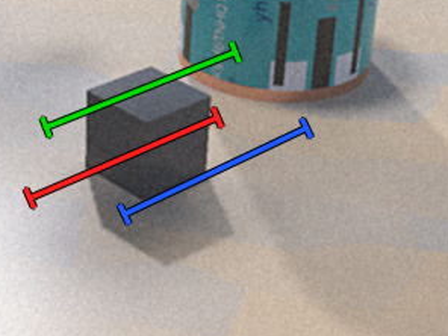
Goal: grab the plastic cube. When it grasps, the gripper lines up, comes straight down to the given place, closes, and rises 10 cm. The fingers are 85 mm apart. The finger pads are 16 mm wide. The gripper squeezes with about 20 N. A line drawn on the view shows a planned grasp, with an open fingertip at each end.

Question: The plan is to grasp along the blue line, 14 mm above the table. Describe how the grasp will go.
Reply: The fingers miss it, and close on air.
